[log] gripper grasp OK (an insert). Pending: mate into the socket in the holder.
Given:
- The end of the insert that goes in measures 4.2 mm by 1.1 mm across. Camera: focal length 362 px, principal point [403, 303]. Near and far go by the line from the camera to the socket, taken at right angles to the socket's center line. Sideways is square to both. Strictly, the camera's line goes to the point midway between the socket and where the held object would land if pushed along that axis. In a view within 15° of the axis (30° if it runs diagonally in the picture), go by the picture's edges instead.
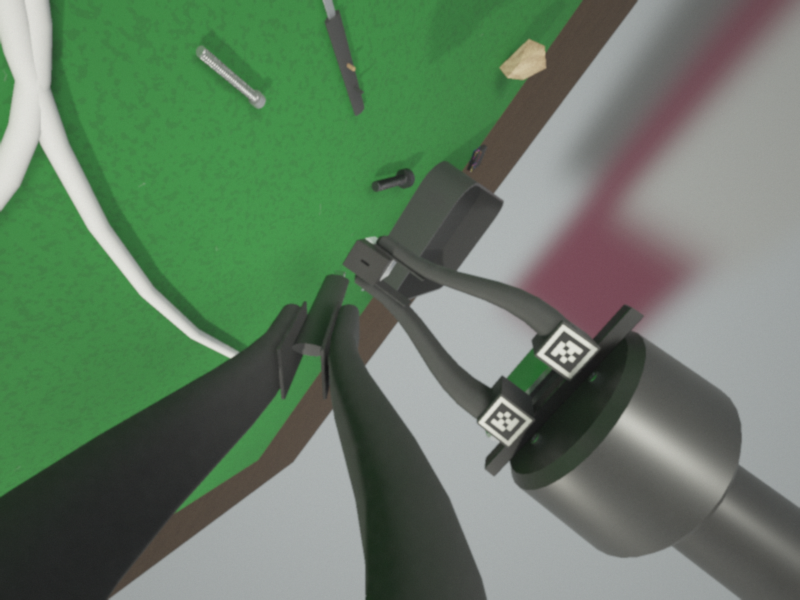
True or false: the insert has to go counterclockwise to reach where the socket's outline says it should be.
False.

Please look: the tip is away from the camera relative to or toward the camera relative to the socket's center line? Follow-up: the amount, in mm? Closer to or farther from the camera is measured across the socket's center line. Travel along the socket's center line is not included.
Away, 6.3 mm

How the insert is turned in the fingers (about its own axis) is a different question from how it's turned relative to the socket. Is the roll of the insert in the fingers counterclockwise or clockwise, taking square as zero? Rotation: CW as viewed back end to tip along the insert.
Clockwise

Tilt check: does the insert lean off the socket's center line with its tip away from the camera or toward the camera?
Away

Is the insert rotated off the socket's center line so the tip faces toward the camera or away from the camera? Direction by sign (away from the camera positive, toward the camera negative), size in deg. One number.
8.9

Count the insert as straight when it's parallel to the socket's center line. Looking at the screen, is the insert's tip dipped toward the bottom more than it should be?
No

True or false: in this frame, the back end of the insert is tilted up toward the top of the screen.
False

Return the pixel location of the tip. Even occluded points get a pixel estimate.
[340, 271]

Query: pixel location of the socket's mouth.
[365, 262]

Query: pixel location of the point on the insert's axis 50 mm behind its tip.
[319, 324]

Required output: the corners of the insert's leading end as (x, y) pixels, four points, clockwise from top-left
[335, 269], [345, 271], [345, 274], [334, 272]

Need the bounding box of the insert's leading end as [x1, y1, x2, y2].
[334, 269, 345, 274]

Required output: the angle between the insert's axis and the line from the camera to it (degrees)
17.4 degrees

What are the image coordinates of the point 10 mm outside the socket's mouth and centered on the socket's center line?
[358, 265]

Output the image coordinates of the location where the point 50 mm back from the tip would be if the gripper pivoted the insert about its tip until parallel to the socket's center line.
[274, 298]

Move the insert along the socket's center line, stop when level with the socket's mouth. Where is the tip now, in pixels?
[351, 267]
